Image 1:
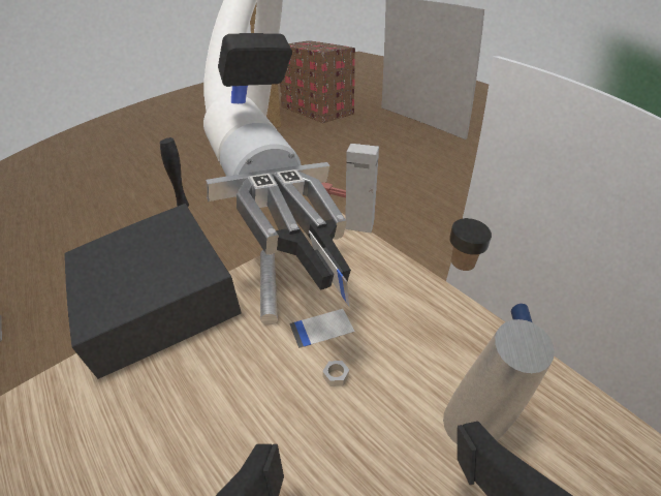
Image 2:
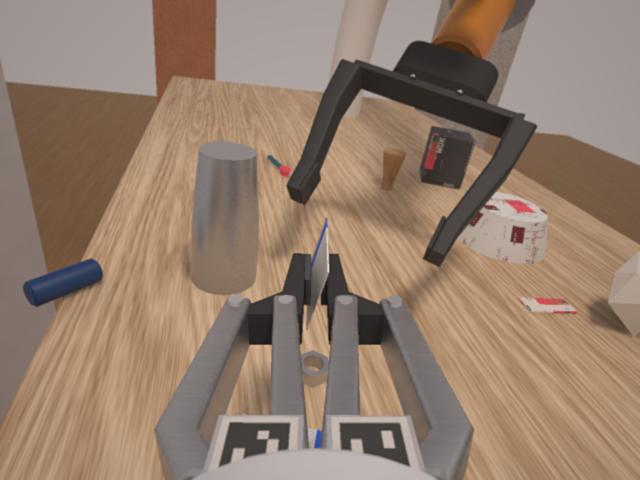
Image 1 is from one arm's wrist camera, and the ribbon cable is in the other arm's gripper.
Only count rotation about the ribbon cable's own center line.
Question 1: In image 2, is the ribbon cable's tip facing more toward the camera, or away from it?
Away
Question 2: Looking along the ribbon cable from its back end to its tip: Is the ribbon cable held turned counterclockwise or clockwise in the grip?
Clockwise
